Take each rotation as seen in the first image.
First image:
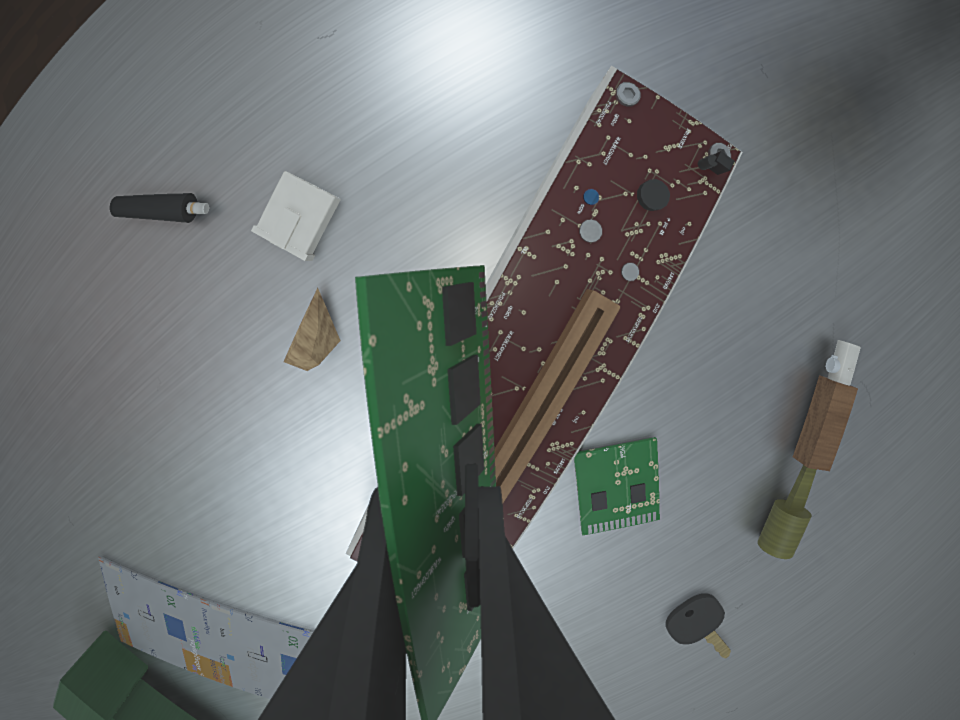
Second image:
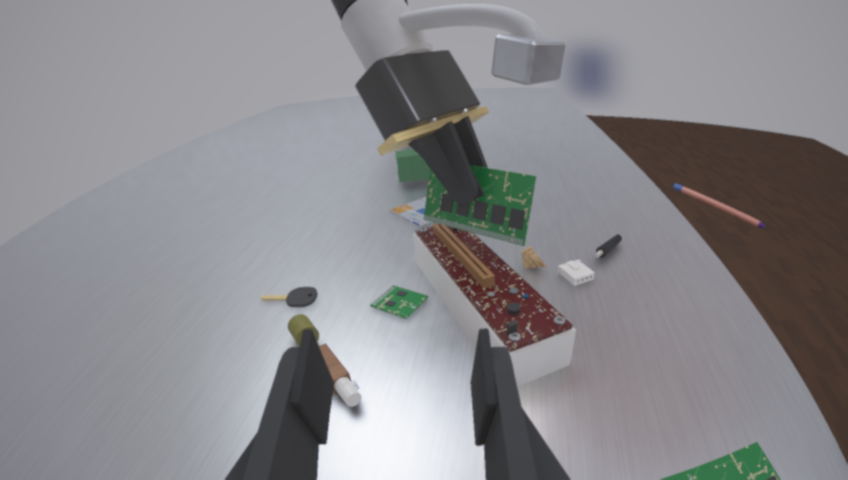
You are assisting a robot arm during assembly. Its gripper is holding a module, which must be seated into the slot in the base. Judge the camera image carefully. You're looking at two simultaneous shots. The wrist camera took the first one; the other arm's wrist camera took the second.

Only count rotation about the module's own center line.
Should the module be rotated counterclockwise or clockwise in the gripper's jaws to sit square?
clockwise

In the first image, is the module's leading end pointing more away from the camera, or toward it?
away
